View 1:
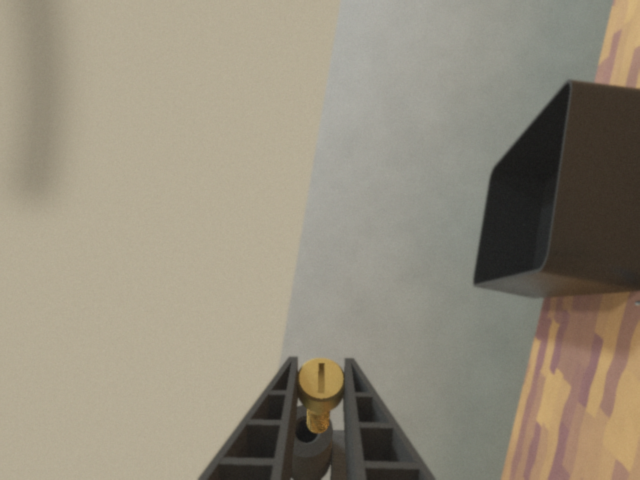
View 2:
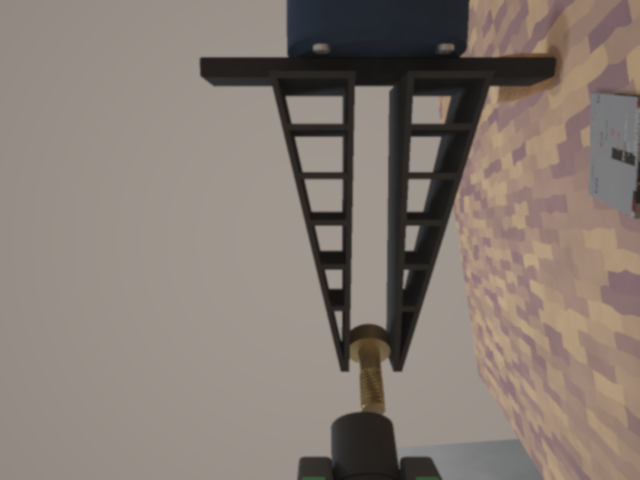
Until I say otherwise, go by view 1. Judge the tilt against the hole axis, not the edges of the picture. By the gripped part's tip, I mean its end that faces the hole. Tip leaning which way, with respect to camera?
Toward the camera.
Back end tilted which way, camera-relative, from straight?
Away from the camera.
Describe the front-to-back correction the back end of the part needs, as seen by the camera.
Leaning toward the camera
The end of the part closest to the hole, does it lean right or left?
It leans left.
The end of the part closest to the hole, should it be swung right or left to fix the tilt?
It should be swung right.
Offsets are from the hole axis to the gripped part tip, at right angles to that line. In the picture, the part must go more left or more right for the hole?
More left
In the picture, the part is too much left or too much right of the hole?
Too much right
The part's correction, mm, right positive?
-4.0 mm
